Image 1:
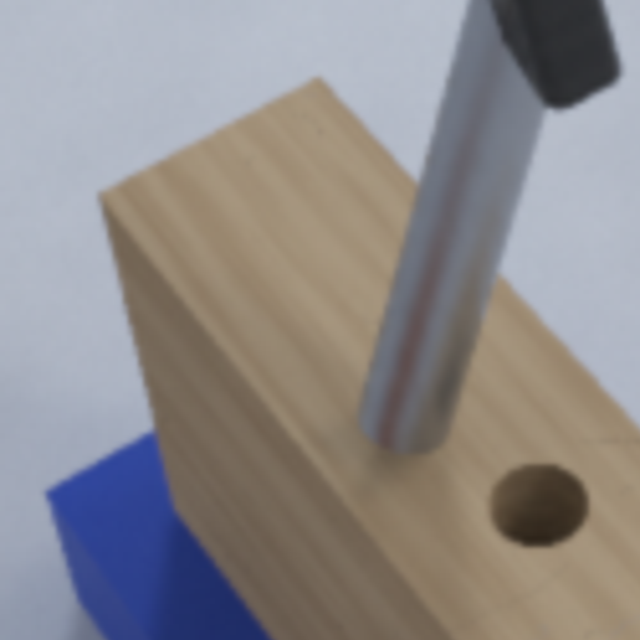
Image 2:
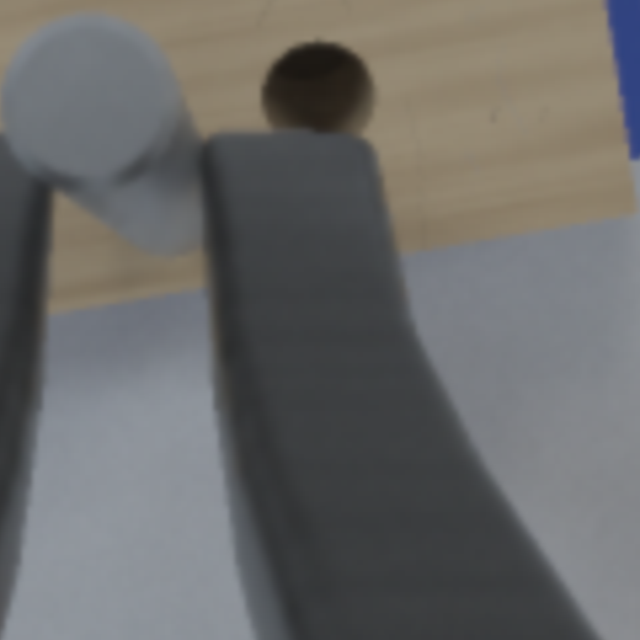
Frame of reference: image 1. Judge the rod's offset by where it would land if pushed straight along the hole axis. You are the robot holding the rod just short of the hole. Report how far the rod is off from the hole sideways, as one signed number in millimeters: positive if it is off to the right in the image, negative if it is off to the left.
-8.3 mm
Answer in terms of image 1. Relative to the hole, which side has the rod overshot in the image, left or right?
Left
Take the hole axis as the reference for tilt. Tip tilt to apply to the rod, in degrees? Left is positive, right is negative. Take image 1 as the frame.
-17°
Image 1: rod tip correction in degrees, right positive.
17
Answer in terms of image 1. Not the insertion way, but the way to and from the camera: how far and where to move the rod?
6.2 mm closer to the camera
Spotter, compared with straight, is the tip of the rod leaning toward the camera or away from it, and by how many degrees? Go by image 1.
Toward the camera, 9°
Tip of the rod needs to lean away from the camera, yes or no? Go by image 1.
Yes
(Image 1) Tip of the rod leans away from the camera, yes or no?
No
